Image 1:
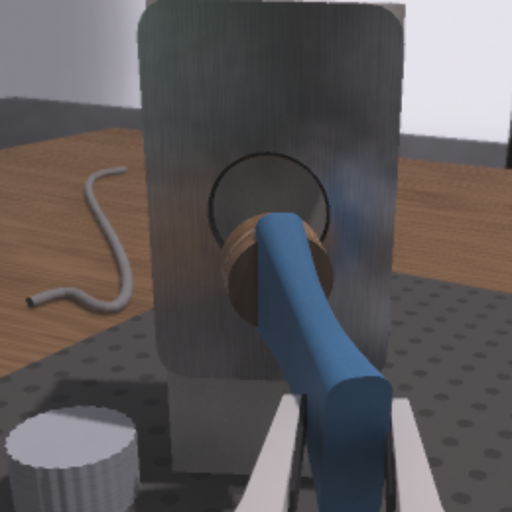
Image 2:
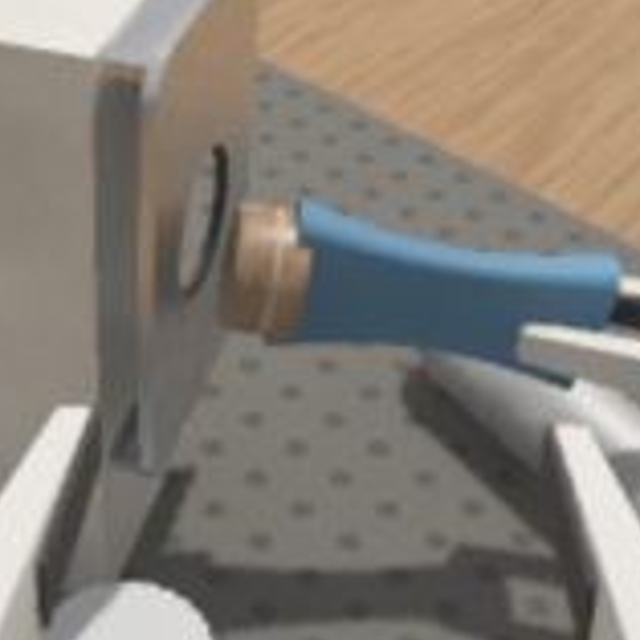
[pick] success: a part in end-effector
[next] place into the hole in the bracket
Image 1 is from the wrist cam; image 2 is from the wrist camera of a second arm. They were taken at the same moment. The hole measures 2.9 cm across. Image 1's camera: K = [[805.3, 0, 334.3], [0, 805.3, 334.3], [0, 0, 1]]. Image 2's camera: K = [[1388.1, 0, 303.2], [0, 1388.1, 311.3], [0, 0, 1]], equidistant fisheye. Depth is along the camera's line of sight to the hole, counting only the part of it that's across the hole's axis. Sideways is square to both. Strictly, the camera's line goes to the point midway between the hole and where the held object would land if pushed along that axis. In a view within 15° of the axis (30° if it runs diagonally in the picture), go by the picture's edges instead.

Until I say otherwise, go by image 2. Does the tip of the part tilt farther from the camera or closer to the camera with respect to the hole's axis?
closer
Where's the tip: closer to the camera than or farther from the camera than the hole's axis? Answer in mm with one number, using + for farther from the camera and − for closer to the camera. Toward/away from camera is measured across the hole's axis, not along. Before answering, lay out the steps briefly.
Image 2: tip at (228, 265), hole at (205, 221)
Image 1: tip at (270, 257), hole at (268, 214)
Let g be the gap along the axis, d the offset away from image 2's camera, and s the offset downward in image 2
s ≈ 7.3 mm
In image 2 it looks 6.3 mm out along the axis: 0.97 g + 0.23 d = 6.3
In image 1 it looks 4.6 mm across the axis (right is positive): 0.97 d - 0.25 s = 4.6
Solving: g = 4.9 mm, d = 6.6 mm
Answer: 6.6
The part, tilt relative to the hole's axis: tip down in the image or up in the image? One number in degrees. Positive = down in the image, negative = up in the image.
3
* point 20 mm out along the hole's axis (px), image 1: (259, 235)
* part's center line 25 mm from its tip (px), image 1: (291, 306)
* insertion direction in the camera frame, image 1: [0.03, -0.39, 0.92]
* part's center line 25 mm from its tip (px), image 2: (350, 285)
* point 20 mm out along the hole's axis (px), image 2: (304, 242)
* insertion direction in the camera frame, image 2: [-0.97, -0.21, 0.15]
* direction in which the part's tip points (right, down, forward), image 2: [-0.97, -0.15, -0.18]
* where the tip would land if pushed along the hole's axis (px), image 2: (205, 260)
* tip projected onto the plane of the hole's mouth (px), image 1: (272, 252)
